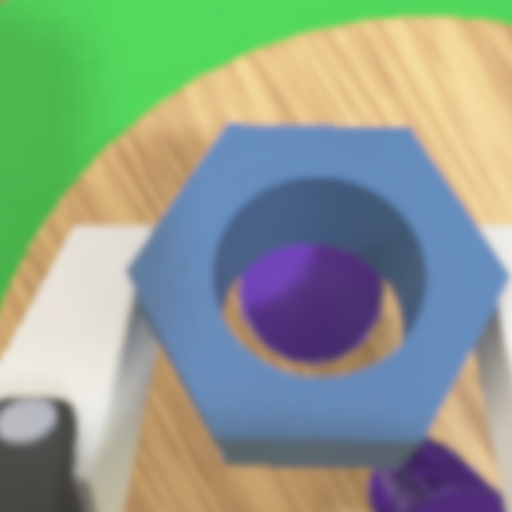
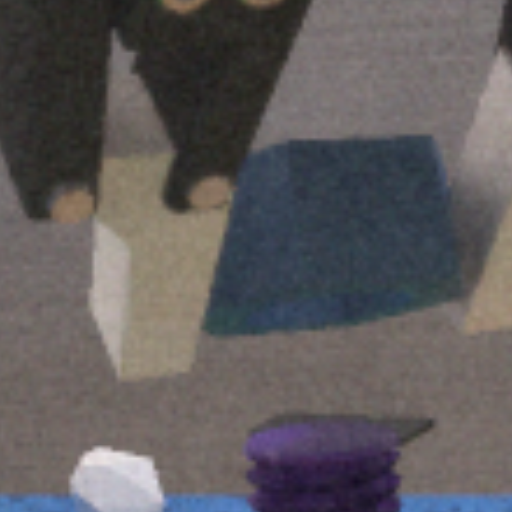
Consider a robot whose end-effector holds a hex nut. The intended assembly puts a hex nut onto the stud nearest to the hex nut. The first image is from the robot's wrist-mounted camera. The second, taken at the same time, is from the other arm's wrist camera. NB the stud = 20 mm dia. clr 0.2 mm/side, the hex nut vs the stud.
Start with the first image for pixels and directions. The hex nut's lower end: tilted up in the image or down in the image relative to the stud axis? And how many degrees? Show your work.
Lower end at (312, 326)
10 mm back along its center line: (316, 297)
If it were straight, that would be at (311, 327)
The difference has a component of 29.9 px up in the image
At about 9.75 px/mm, that's 29.9 / 9.75 = 3.1 mm
Its top leans asin(3.1 / 10) = 18° that way, so its lower end points down in the image
Final answer: 18° down
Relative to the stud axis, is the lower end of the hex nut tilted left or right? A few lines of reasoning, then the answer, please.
Lower end at (312, 326)
10 mm back along its center line: (316, 297)
If it were straight, that would be at (311, 327)
The difference has a component of 4.7 px right
At about 9.75 px/mm, that's 4.7 / 9.75 = 0.5 mm
Its top leans asin(0.5 / 10) = 3° that way, so its lower end points left
Final answer: left
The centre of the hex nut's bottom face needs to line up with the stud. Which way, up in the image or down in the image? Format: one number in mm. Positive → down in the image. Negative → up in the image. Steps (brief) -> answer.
Lower end at (312, 326), stud at (311, 291)
Gap along the axis ≈ 16.7 mm
Pushed straight on, it lands at (312, 325)
Its miss has a component of 34.3 px down in the image
Scale that way ≈ 7.55 px/mm
Offset = 34.3 / 7.55 = 4.5 mm
Final answer: -4.5
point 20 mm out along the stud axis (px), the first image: (311, 285)
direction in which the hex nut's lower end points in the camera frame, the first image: [-0.05, 0.31, 0.95]
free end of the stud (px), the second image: (320, 436)
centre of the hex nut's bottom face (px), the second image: (328, 309)
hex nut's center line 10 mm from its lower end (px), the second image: (317, 228)
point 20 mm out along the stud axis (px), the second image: (311, 278)
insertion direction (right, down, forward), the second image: [0.06, 0.98, 0.19]
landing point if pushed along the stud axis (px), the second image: (336, 443)
